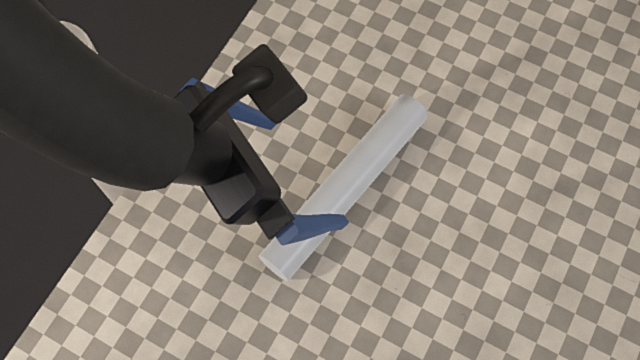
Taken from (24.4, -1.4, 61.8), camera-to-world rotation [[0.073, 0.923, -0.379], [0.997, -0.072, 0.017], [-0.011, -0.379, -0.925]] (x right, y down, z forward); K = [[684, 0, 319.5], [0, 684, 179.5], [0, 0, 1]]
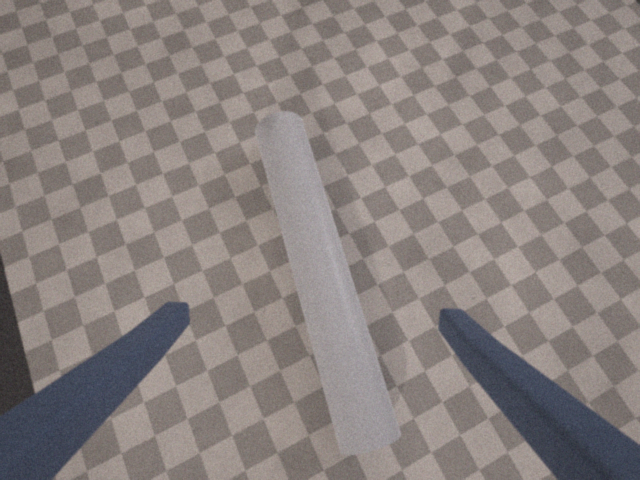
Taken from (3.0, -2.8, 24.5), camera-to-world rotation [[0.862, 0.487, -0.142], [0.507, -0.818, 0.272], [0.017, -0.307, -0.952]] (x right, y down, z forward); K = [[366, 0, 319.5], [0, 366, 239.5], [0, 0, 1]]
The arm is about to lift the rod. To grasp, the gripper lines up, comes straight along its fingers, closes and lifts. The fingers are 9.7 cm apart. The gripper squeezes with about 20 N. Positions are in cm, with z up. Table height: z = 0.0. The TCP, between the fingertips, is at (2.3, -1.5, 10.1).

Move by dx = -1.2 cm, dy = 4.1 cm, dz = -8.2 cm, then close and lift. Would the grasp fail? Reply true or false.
false

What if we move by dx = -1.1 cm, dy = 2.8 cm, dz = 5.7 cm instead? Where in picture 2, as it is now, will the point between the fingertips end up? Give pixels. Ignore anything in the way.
(331, 182)

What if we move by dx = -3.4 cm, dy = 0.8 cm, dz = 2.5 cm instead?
(241, 239)

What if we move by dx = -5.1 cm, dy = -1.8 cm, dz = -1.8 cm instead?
(194, 297)

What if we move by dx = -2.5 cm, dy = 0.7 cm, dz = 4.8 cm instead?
(251, 230)

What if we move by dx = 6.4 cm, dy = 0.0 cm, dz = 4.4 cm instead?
(533, 430)

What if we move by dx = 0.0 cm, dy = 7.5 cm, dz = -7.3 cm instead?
(374, 225)

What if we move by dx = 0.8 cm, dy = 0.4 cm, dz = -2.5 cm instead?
(333, 324)

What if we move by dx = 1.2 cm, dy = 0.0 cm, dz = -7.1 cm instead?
(332, 341)
